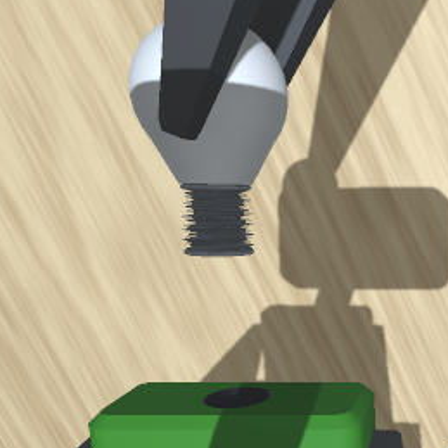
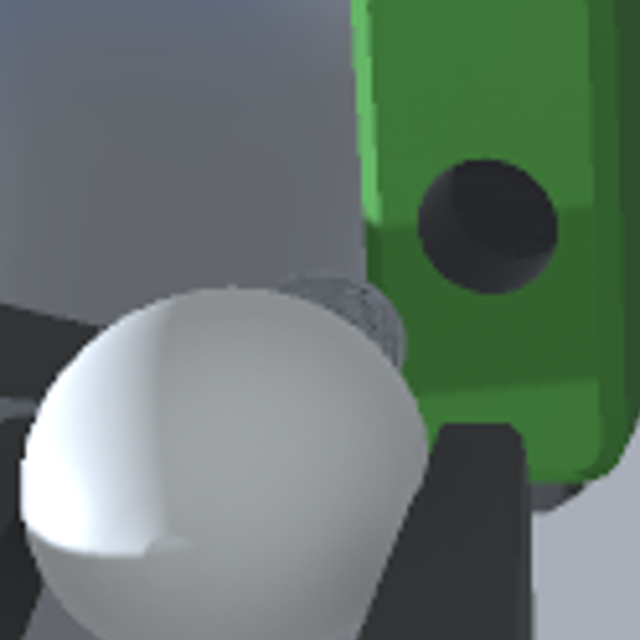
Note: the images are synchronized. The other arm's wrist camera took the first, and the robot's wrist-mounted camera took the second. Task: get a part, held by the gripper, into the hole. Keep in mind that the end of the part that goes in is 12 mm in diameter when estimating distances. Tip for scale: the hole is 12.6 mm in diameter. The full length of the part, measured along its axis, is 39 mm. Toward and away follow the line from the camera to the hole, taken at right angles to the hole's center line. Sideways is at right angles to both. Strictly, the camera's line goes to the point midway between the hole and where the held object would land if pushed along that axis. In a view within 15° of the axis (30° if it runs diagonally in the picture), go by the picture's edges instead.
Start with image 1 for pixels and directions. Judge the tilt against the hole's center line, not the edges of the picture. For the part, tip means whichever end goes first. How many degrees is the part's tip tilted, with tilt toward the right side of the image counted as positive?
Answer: -2°
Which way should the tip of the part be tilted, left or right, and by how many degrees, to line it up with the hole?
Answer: Right, 2 degrees
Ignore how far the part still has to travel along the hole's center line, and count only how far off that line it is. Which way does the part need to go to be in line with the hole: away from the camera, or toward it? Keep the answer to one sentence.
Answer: It needs to go away from the camera.
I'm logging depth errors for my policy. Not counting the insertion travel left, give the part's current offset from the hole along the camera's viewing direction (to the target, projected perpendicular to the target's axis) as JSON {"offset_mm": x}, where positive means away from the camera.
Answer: {"offset_mm": -5.7}
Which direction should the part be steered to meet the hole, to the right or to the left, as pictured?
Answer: It should be steered to the right.
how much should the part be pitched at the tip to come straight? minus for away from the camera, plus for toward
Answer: -3°
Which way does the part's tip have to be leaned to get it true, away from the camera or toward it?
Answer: Away
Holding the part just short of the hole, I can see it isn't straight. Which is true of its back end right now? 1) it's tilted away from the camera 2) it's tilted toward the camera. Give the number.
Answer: 1
